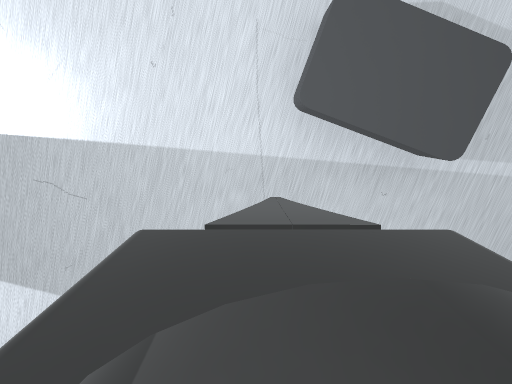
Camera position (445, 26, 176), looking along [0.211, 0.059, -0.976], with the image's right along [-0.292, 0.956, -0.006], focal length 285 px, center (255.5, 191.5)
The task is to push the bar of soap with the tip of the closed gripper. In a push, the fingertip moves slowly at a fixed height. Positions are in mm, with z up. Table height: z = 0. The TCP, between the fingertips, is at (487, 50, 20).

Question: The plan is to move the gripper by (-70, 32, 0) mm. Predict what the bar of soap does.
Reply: It slides along with almost no turn.

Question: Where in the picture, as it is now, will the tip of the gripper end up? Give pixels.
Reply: (374, 107)
